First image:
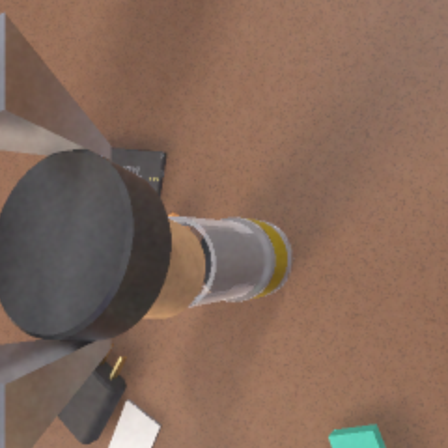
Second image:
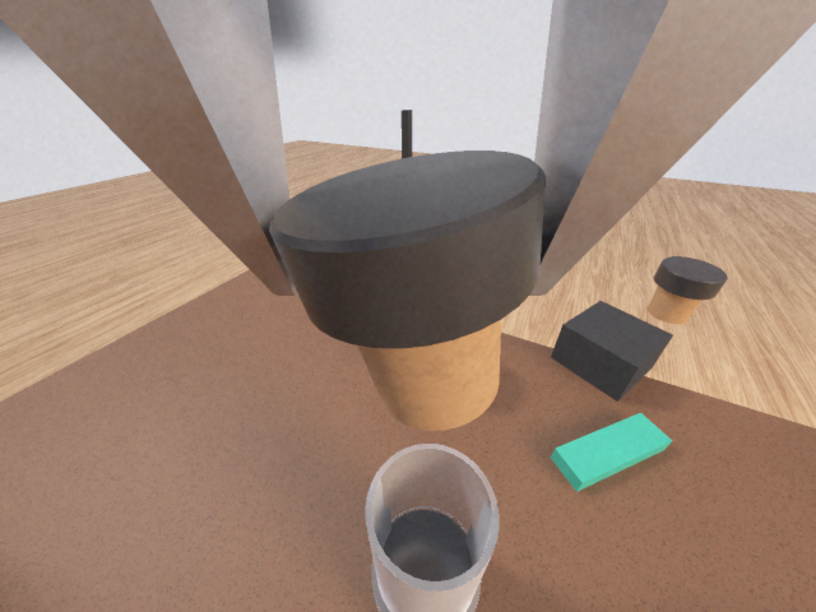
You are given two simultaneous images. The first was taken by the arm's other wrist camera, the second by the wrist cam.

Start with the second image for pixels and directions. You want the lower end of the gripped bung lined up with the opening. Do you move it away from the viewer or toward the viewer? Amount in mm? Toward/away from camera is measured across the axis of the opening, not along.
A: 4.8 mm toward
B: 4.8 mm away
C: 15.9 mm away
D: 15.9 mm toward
D
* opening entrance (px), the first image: (173, 262)
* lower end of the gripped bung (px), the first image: (161, 269)
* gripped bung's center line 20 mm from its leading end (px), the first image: (122, 259)
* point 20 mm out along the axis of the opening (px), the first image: (143, 264)
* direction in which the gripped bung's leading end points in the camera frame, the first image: [0.58, 0.18, 0.80]
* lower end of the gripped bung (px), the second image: (437, 377)
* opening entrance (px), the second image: (431, 505)
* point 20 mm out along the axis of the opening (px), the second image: (435, 467)
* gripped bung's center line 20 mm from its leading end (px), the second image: (425, 313)
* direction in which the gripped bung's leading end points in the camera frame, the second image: [0.18, 0.80, 0.58]
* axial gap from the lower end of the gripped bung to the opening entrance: 32.8 mm
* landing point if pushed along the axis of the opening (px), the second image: (431, 448)
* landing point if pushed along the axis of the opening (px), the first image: (211, 265)
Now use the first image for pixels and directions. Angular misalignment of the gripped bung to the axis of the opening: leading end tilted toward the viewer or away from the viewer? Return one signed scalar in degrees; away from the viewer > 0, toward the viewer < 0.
+1
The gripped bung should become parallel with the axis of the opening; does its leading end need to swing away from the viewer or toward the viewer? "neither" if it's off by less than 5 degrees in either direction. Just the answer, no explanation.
neither
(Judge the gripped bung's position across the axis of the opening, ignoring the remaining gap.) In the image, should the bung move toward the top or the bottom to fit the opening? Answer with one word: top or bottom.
top
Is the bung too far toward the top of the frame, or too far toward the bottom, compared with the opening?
Too far toward the bottom
